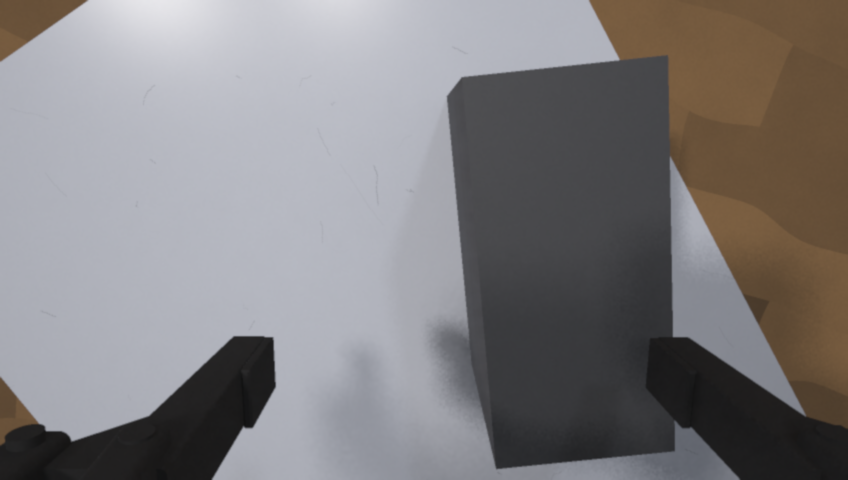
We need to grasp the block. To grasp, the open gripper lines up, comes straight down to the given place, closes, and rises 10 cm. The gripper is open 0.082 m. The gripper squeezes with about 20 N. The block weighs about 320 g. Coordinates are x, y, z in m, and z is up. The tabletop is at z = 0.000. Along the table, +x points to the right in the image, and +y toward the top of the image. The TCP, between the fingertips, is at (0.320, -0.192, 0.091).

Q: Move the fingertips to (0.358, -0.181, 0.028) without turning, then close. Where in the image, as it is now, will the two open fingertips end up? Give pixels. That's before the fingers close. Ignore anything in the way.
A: (437, 249) and (685, 250)

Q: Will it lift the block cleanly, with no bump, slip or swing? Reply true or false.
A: true
